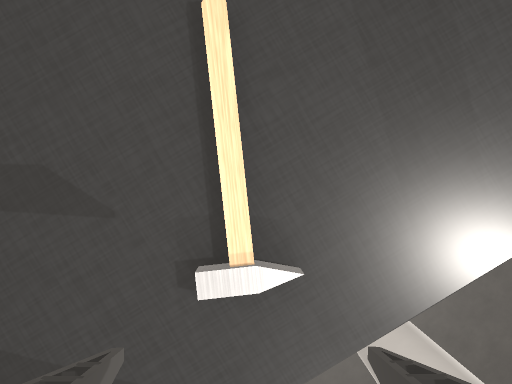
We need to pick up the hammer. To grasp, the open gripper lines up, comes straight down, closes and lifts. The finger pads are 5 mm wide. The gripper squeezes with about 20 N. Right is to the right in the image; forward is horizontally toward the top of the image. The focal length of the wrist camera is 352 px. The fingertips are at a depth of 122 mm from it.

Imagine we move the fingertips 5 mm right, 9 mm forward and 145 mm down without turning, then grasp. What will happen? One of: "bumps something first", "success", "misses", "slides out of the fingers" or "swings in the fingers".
success

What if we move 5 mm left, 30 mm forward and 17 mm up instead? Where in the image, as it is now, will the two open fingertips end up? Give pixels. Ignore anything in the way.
(84, 281) and (369, 281)

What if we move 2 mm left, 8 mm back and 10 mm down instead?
(128, 364) and (353, 363)

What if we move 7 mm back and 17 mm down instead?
(139, 350) and (353, 349)

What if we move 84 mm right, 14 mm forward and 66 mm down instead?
(325, 266) and (480, 267)
